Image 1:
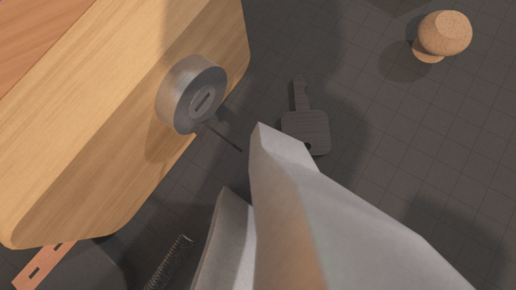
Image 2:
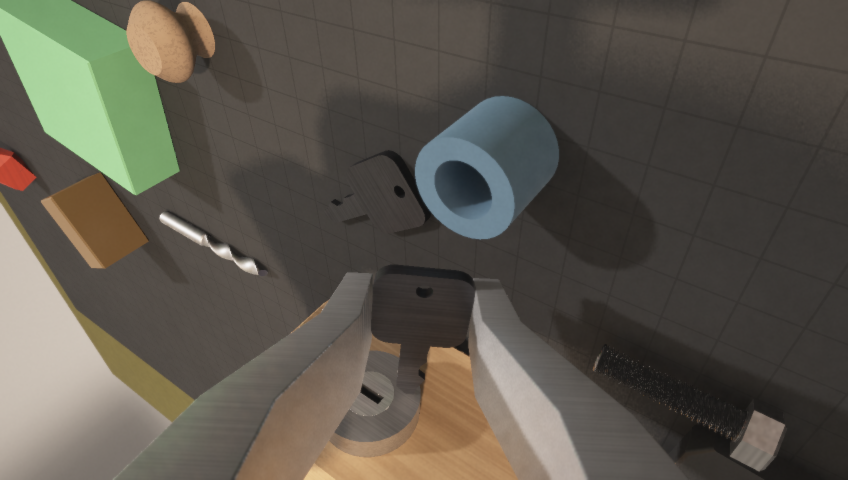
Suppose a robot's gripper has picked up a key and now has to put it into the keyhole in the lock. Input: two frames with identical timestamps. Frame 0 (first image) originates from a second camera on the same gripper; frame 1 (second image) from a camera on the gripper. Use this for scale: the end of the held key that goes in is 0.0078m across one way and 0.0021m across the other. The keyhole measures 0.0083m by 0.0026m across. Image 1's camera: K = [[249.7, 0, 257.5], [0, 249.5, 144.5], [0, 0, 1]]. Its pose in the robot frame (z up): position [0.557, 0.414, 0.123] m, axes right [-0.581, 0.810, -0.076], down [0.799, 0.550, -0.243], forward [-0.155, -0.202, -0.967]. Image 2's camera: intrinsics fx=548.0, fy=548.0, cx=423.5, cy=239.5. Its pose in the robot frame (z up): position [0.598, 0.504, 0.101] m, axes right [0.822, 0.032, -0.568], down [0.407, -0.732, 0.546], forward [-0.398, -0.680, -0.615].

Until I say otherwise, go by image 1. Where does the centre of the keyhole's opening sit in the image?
(202, 102)
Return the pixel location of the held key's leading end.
(194, 127)
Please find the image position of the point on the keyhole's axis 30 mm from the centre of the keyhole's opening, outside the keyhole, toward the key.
(270, 147)
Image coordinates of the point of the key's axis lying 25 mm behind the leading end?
(246, 166)
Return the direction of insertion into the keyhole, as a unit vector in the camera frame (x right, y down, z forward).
[-0.81, -0.55, 0.20]
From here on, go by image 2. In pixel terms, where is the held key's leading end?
(409, 390)
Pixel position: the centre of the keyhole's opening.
(369, 393)
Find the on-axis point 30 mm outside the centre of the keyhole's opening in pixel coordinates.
(364, 324)
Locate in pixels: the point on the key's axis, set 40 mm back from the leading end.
(424, 285)
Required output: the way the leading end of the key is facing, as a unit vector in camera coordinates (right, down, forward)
[-0.10, 0.77, 0.62]
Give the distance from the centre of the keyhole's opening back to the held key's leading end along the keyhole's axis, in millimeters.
0 mm
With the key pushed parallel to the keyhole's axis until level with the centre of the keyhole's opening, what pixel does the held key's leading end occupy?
(409, 391)
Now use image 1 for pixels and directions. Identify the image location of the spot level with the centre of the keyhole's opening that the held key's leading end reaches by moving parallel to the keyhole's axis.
(193, 127)
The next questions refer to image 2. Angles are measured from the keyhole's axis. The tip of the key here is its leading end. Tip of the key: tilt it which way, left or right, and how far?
4° to the right
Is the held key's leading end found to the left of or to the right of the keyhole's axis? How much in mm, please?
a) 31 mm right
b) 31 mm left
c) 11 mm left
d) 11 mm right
d
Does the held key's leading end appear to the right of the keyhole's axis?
yes
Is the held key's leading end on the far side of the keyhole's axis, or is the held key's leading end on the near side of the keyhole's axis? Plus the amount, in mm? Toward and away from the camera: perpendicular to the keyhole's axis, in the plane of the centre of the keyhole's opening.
0 mm
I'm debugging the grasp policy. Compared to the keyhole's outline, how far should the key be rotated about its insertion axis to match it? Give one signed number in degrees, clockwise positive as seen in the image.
33°
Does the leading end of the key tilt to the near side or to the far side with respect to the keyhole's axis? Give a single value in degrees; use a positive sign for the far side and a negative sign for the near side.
-4
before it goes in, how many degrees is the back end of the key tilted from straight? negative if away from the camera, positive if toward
-4°
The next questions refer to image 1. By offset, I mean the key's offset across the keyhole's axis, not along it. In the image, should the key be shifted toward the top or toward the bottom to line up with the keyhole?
Toward the top
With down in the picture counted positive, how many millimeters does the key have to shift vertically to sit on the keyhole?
-10 mm
